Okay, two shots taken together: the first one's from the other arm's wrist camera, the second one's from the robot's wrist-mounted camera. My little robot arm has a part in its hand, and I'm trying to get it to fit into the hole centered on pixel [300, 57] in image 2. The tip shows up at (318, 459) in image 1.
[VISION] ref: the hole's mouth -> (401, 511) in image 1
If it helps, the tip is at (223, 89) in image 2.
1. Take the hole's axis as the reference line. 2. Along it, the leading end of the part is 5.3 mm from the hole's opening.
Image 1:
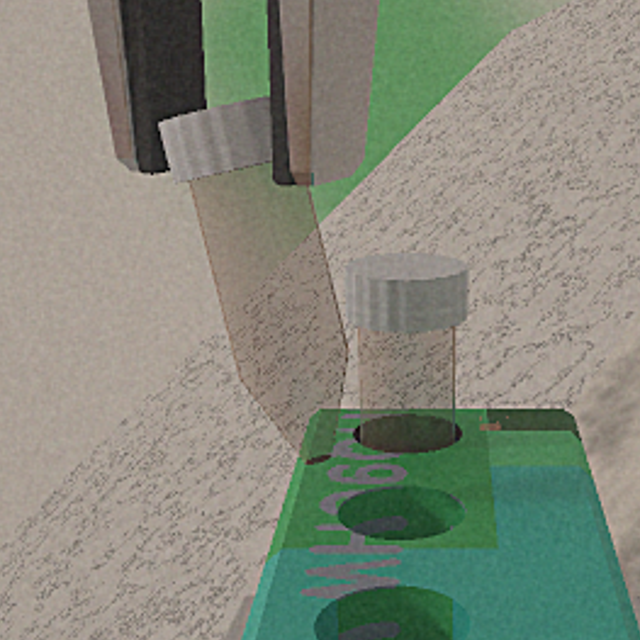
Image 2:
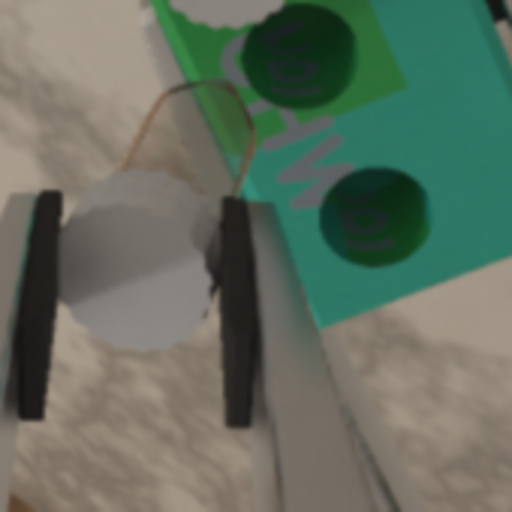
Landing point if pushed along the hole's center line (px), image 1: (319, 502)
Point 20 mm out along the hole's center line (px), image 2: (315, 136)

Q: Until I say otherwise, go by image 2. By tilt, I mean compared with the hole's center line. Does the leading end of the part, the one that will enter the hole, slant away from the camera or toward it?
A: away

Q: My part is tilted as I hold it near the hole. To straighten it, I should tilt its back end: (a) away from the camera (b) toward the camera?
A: a

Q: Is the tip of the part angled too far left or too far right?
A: Too far right
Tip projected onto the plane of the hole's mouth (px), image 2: (221, 69)

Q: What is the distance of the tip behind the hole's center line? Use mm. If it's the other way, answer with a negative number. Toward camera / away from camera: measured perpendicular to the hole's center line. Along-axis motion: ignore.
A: 0
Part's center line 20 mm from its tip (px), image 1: (276, 293)

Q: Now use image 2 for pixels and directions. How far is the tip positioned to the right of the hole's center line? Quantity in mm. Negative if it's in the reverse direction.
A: -10

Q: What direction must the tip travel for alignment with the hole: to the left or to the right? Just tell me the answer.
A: Right
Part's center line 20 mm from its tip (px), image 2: (183, 169)
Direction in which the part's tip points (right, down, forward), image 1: [0.22, 0.97, 0.14]
